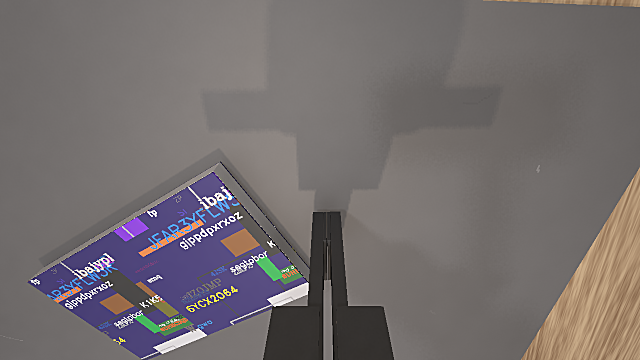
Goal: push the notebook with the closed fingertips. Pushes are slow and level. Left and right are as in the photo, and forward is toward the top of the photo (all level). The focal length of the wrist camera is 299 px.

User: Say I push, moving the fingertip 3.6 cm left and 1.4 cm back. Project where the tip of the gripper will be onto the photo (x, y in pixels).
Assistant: (256, 252)

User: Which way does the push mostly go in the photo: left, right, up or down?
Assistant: left

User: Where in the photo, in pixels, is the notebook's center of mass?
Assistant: (175, 278)

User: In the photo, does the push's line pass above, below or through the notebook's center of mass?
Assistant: Through it

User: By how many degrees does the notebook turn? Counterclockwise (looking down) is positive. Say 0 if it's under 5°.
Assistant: 0

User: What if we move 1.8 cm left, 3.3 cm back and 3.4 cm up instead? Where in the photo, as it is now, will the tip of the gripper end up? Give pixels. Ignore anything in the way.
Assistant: (286, 337)
